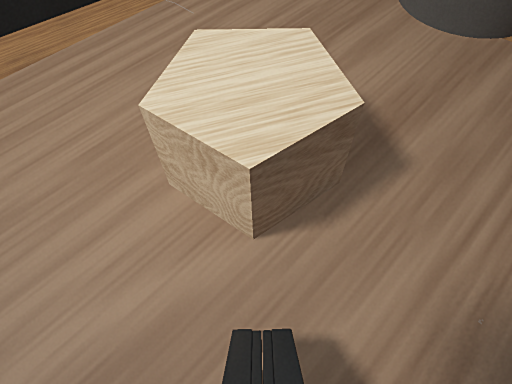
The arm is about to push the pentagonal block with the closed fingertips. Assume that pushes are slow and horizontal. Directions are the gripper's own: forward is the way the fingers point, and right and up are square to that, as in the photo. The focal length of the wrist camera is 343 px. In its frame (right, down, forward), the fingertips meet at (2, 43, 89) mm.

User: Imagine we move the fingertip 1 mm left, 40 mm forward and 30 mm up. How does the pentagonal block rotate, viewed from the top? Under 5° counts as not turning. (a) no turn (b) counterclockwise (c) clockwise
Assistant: a
